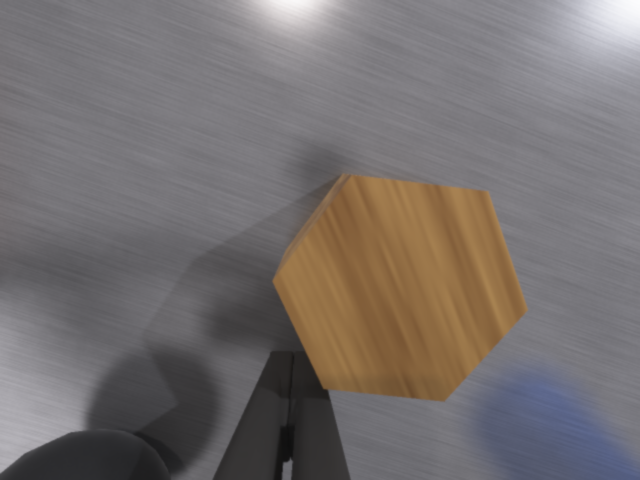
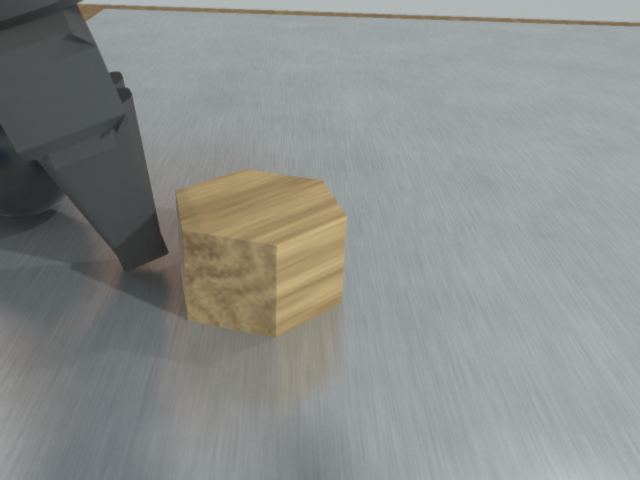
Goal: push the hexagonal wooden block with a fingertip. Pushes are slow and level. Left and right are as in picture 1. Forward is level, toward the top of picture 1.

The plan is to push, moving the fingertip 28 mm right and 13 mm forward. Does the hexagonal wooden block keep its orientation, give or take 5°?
No

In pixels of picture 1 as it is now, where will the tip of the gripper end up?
(372, 336)

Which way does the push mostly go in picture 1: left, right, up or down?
right

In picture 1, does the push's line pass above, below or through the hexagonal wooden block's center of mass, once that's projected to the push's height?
Below it

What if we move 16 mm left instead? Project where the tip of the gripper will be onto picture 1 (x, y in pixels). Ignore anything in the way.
(251, 368)

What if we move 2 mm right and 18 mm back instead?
(301, 412)
